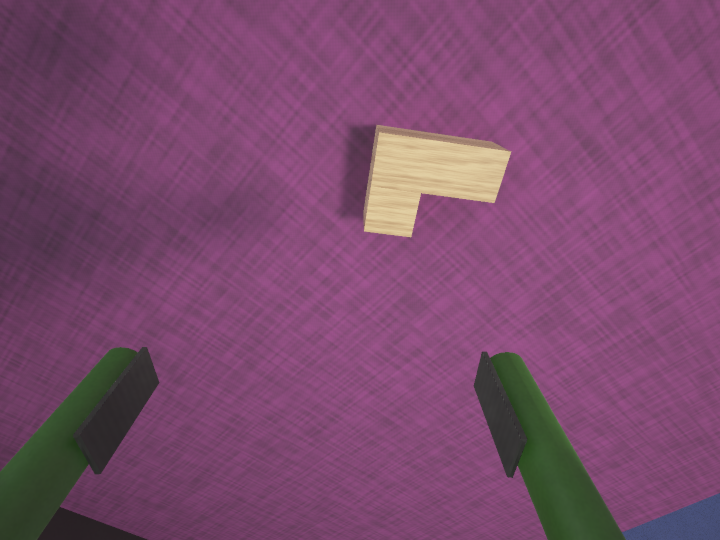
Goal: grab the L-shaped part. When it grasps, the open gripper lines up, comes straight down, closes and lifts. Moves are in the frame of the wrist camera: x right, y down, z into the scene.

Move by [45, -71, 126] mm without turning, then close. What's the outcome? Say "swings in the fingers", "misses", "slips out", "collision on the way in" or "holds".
collision on the way in

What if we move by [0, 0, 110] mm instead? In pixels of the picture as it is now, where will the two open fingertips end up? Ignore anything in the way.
[264, 314] and [414, 316]

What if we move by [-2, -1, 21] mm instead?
[185, 344] and [450, 348]

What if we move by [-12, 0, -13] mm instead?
[71, 379] and [443, 383]

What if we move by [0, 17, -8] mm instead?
[134, 441] and [488, 445]

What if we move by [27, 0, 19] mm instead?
[273, 348] and [541, 352]

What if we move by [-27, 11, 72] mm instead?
[186, 348] and [370, 350]
